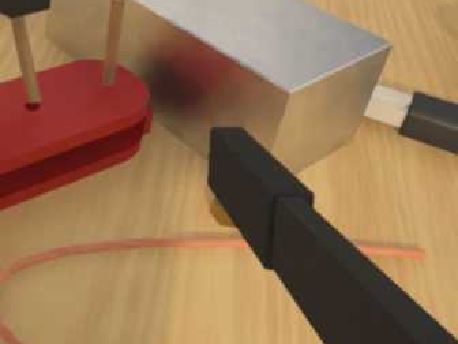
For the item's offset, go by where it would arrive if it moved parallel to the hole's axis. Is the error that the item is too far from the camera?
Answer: No

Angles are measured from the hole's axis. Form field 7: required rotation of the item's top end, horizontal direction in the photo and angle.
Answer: Right, 14.2°

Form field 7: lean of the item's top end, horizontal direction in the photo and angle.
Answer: Left, 14.2°

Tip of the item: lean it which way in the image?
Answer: Left

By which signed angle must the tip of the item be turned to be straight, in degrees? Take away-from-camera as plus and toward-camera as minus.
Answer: +16.3°

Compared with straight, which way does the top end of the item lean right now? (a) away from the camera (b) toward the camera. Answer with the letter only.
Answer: a

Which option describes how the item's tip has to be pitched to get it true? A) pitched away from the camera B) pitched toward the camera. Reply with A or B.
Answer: A

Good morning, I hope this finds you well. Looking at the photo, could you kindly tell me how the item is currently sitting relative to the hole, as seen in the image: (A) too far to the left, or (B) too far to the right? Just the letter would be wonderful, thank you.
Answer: B
